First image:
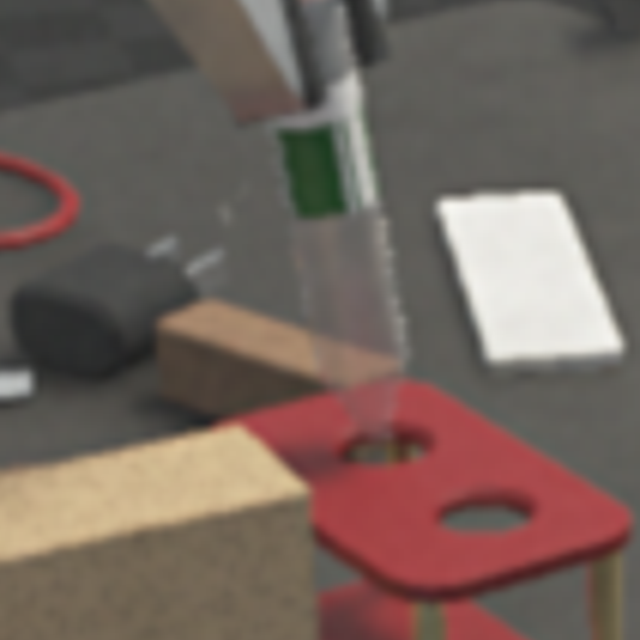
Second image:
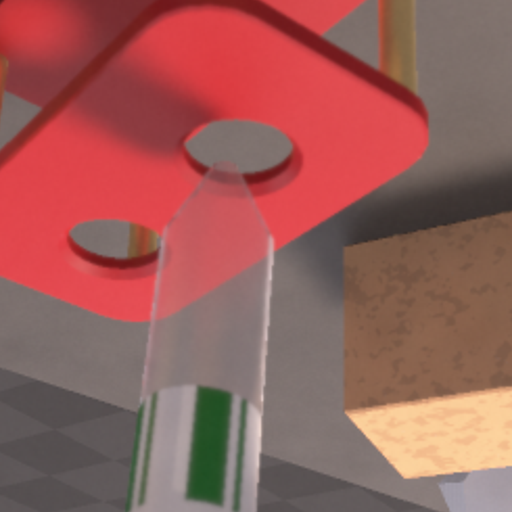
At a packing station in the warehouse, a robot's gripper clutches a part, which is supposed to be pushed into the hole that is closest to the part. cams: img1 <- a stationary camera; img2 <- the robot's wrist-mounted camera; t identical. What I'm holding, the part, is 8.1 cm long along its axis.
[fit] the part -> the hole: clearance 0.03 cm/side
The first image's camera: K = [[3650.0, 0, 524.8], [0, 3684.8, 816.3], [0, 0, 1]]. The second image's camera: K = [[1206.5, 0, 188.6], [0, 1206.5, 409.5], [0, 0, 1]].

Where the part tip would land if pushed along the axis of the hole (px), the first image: (377, 446)
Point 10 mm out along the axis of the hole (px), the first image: (379, 385)
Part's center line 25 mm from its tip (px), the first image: (348, 291)
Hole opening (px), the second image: (237, 160)
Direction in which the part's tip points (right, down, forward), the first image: [0.16, 0.86, 0.48]
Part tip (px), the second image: (225, 169)
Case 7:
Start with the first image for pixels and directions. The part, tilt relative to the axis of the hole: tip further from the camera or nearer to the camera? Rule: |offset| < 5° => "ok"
ok
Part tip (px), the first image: (376, 436)
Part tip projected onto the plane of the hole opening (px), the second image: (225, 159)
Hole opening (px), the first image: (382, 442)
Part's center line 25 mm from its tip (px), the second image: (210, 317)
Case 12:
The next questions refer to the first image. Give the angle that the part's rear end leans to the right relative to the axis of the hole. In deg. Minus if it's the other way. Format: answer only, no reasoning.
-8
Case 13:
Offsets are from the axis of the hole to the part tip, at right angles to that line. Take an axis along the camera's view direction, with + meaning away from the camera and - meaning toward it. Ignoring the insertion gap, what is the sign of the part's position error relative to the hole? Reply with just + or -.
-
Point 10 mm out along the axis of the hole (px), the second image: (234, 222)
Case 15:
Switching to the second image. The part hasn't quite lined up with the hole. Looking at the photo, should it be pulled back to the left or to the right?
It should be pulled back to the right.
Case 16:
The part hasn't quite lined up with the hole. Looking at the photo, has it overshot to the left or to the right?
It has overshot to the left.
